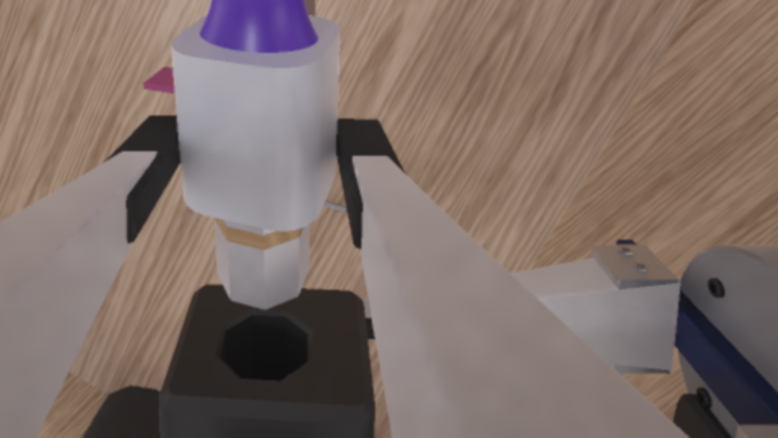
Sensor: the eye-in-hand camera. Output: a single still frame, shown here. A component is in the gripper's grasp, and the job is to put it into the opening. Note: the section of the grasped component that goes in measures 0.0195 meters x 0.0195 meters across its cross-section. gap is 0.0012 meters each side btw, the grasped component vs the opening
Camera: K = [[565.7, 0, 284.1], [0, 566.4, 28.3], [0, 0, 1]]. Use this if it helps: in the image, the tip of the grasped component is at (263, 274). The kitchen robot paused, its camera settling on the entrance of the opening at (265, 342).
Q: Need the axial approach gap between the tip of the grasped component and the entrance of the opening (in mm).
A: 25.5 mm
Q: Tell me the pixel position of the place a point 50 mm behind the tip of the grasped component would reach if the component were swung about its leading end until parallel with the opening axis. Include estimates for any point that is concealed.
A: (263, 63)
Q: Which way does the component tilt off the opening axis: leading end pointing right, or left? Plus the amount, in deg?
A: right, 1 deg
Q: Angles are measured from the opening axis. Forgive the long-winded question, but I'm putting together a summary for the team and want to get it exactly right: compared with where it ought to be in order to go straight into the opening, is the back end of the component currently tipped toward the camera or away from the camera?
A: Toward
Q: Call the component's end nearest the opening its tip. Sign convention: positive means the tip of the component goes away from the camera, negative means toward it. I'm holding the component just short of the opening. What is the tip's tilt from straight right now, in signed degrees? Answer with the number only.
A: 9
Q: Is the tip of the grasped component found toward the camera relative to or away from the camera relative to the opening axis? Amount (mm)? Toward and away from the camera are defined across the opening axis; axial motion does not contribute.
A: toward, 8.8 mm
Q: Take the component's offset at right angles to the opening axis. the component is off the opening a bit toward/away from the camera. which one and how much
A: toward, 8.8 mm
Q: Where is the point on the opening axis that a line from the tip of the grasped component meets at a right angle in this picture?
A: (265, 251)
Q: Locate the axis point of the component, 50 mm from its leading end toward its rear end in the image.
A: (259, 76)
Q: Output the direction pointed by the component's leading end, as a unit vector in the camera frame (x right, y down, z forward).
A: [0.00, 0.93, 0.36]
